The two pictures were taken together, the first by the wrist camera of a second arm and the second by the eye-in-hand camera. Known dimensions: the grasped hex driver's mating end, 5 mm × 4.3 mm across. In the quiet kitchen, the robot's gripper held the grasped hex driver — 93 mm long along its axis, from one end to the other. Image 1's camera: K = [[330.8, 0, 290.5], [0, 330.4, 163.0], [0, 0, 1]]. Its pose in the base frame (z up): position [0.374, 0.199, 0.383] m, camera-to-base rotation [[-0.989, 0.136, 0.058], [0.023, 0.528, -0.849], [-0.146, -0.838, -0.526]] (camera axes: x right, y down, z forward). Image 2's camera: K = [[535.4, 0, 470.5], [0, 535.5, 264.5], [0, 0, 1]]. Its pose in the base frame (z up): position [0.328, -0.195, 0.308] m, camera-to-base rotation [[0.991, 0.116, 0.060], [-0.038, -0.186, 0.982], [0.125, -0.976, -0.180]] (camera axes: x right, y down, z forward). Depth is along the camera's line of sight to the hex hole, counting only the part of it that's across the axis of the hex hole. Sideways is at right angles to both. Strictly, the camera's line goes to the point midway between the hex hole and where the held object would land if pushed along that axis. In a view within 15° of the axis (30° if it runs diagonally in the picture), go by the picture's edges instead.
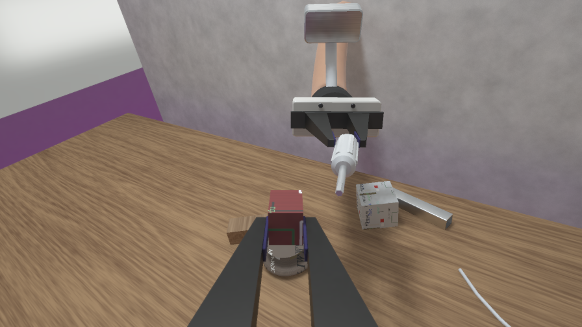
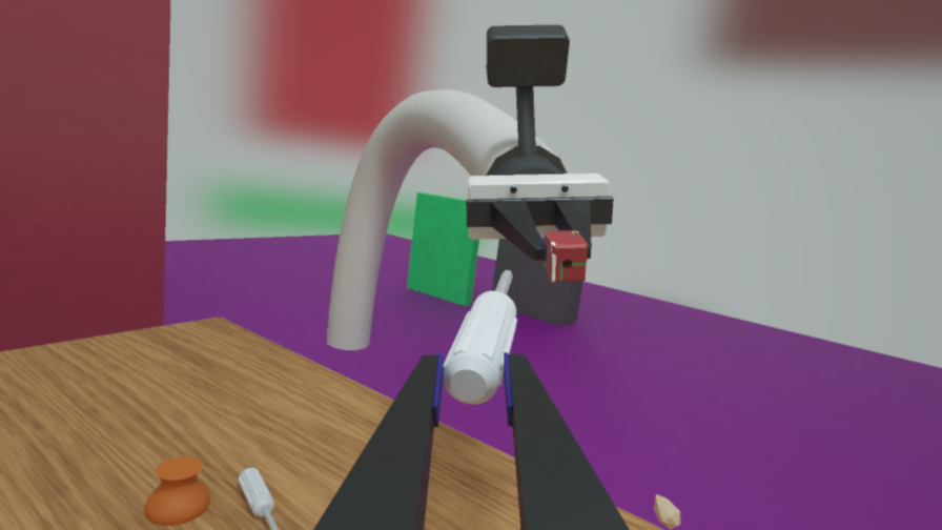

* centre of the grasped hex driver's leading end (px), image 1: [339, 193]
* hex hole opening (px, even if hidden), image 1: [288, 204]
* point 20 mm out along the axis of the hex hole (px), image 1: [288, 187]
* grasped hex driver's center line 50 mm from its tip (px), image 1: [344, 161]
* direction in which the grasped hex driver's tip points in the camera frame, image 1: [-0.21, 0.38, -0.90]
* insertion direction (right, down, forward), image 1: [0.00, 0.39, -0.92]
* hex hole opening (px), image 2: [567, 264]
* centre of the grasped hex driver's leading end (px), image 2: [507, 274]
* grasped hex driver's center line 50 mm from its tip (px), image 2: [490, 322]
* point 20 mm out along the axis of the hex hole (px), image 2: [575, 279]
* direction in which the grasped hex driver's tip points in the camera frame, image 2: [0.19, -0.34, 0.92]
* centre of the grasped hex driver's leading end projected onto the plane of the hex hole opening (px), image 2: [505, 265]
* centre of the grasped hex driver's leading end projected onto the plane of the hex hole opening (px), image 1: [342, 203]
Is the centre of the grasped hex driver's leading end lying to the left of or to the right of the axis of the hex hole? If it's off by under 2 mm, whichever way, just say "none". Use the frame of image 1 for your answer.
right
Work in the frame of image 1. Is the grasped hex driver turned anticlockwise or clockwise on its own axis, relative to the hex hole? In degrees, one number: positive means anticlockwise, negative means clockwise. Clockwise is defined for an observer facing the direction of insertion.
18
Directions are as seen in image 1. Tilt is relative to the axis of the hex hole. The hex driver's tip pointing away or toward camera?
toward
